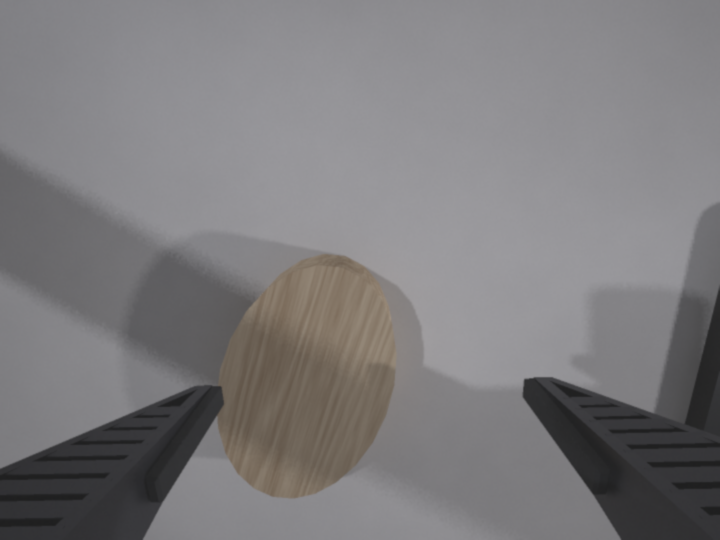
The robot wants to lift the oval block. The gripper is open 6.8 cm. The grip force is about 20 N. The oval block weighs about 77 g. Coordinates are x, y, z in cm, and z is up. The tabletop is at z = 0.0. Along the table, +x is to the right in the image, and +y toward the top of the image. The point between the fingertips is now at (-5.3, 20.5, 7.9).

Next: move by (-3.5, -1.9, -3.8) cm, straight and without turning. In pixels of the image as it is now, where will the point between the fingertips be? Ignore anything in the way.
(268, 374)

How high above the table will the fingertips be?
4.0 cm

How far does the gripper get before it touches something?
All the way
